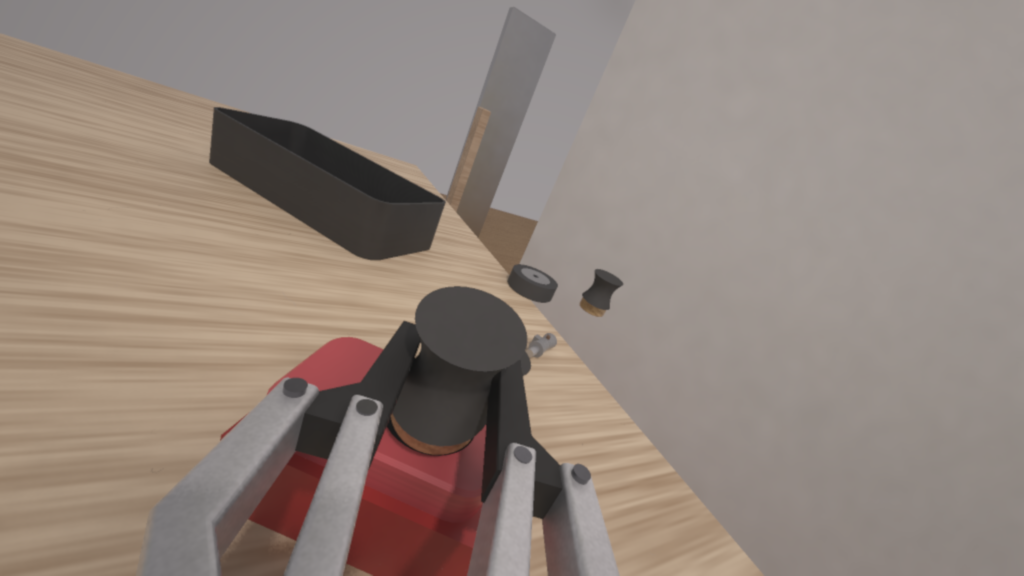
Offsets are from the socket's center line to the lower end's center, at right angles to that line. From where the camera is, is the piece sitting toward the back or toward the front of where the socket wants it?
front
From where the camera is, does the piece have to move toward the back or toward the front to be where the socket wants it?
back
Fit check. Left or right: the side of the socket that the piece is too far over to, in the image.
Right
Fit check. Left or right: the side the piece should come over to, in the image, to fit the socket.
Left
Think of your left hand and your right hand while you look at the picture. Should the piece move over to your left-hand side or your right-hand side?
It should move over to the left-hand side.
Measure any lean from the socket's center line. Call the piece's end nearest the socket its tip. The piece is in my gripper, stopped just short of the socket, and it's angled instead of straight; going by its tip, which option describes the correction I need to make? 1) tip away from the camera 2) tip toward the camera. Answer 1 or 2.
2
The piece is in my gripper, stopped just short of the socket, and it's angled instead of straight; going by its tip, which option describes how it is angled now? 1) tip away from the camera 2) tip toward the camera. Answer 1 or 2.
1
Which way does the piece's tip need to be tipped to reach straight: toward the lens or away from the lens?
Toward the lens, by 5°.
